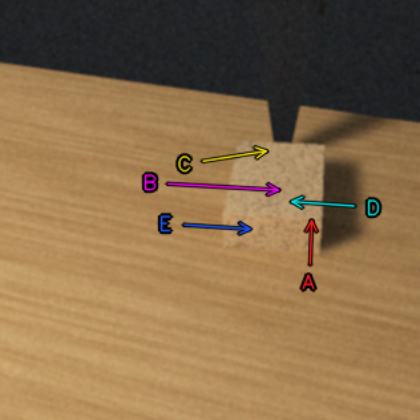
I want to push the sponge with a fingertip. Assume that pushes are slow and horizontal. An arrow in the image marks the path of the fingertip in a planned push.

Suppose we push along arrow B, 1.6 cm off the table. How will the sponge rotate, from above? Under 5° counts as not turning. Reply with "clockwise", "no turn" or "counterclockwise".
no turn
